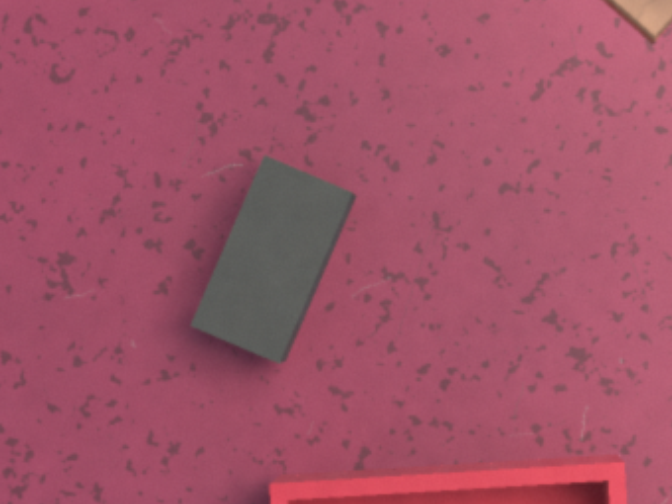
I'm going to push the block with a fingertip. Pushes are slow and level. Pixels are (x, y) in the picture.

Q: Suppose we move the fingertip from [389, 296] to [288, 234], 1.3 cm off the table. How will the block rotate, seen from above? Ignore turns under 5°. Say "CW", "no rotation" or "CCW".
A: CCW
